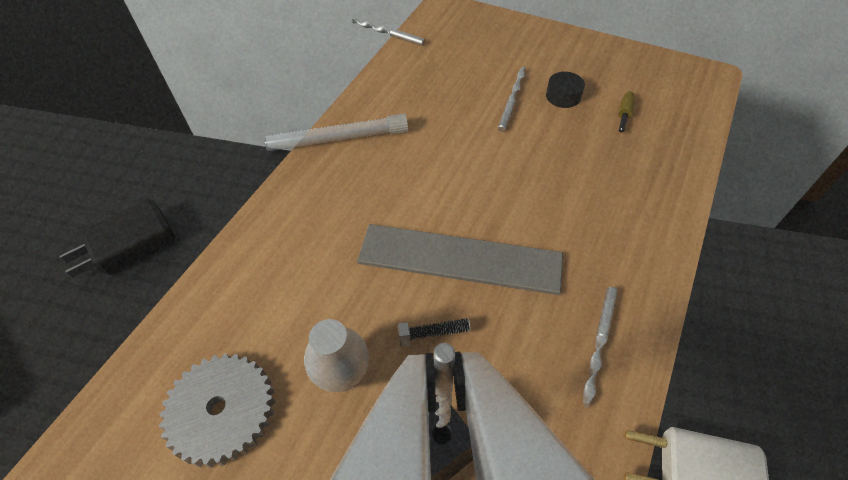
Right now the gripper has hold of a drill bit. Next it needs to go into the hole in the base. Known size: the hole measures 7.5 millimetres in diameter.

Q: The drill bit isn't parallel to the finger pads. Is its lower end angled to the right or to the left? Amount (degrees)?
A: 0°

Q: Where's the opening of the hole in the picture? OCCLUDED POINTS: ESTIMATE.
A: x=442, y=433

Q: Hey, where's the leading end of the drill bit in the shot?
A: x=442, y=422

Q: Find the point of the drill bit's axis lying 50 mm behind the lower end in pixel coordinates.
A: x=443, y=377

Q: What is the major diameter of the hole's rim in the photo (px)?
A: 18 px

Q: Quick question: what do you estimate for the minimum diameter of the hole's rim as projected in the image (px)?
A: 18 px

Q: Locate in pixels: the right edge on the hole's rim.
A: x=450, y=433

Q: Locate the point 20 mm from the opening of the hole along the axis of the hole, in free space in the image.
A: x=442, y=419

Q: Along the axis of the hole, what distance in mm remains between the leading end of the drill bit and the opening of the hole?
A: Hard to tell from nearly end-on: roughly 7 to 32 mm. A side view would help.

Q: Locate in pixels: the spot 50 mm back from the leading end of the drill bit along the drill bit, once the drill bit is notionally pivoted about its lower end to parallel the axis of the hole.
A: x=443, y=377

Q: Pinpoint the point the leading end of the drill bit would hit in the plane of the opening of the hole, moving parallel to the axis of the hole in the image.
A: x=442, y=433
